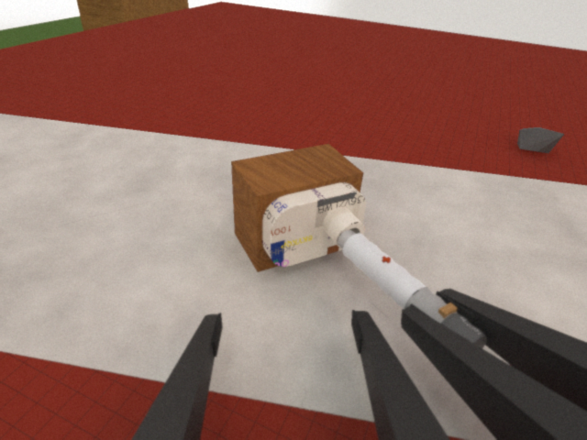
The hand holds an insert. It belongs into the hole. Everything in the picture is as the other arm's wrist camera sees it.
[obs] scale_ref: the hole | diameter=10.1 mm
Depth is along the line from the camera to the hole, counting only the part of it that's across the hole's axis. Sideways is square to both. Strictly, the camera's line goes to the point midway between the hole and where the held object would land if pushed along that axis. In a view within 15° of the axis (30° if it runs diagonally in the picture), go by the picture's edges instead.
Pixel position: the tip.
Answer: (345, 238)
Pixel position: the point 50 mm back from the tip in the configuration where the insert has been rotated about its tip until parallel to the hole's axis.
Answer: (411, 309)
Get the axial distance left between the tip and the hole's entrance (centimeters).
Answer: 0.1 cm
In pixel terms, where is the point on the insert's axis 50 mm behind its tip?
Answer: (419, 302)
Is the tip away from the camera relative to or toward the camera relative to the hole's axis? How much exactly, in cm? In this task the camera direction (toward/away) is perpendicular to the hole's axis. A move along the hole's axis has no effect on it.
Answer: Toward, 0.3 cm
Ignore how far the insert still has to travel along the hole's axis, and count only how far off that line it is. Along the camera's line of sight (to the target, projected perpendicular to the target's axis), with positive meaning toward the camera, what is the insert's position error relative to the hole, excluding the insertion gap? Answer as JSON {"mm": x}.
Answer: {"mm": 3}
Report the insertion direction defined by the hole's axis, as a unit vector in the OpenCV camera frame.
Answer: [-0.44, -0.55, 0.71]
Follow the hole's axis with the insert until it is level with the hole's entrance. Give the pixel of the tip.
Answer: (345, 237)
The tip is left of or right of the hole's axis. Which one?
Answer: Left
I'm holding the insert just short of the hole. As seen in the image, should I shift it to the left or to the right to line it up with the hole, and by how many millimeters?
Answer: To the right, 3 mm
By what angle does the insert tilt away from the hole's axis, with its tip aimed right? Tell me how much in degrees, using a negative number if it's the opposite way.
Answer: -5
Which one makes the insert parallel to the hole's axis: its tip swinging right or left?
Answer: Right
